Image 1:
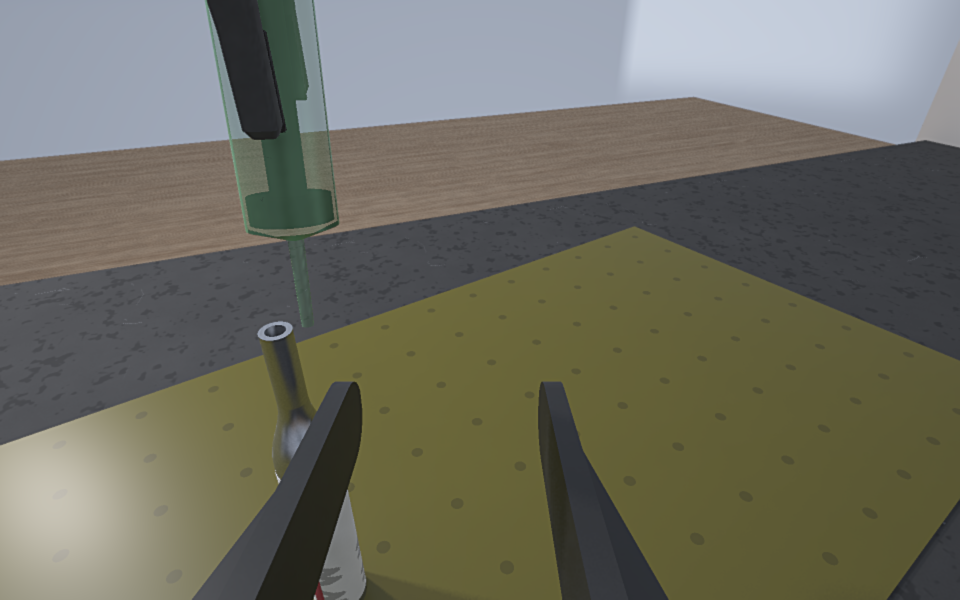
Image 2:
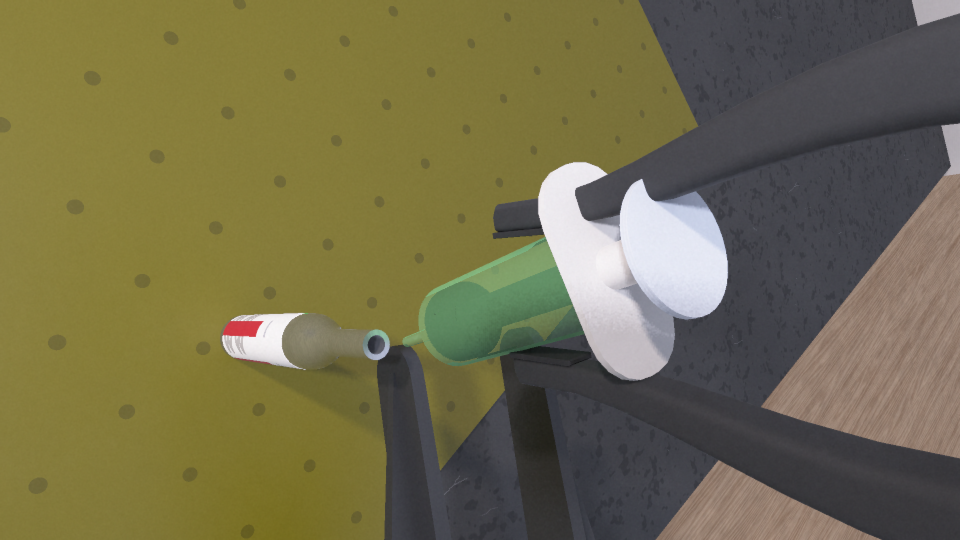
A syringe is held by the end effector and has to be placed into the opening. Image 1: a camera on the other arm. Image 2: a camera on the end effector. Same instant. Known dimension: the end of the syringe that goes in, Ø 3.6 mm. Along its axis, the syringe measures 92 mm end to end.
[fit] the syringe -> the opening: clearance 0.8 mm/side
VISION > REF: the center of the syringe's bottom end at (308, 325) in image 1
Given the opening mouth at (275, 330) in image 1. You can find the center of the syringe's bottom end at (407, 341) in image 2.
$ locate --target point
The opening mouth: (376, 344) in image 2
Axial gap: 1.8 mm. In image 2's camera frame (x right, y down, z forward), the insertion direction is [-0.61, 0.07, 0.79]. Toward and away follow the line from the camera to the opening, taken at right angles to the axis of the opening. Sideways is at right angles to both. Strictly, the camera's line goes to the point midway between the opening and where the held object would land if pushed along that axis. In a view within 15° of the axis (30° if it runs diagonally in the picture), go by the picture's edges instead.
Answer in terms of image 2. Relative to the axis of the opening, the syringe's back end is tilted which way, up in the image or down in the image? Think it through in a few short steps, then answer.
Leading end at (407, 341)
50 mm back along its center line: (518, 301)
If it were straight, that would be at (528, 347)
The difference has a component of 44.9 px up in the image
At about 4.71 px/mm, that's 44.9 / 4.71 = 9.5 mm
Its back end leans asin(9.5 / 50) = 11° that way, so its leading end points down in the image
Answer: up

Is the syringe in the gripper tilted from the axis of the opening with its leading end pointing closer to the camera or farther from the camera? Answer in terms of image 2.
farther

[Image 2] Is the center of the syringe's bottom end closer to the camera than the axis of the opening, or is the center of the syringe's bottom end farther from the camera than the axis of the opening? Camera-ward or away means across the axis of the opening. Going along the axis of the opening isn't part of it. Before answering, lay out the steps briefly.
Image 2: leading end at (407, 341), opening at (376, 344)
Image 1: leading end at (308, 325), opening at (275, 330)
Let g be the gap along the axis, d the offset away from image 2's camera, and s the offset downward in image 2
s ≈ -1.2 mm
In image 2 it looks 8.3 mm out along the axis: 0.47 g + 0.88 d + 0.01 s = 8.3
In image 1 it looks -0.5 mm out along the axis: 0.85 g - 0.31 d - 0.43 s = -0.5
Solving: g = 1.9 mm, d = 8.4 mm
Answer: farther
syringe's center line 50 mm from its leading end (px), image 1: (276, 106)
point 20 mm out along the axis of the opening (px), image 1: (256, 258)
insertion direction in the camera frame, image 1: [0.00, 0.85, 0.52]
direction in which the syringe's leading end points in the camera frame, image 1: [0.02, 0.94, 0.34]
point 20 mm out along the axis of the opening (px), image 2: (415, 346)
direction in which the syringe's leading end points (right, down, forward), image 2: [-0.57, 0.26, 0.78]
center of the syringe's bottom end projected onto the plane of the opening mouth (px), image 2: (403, 341)
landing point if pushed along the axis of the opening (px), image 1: (309, 331)
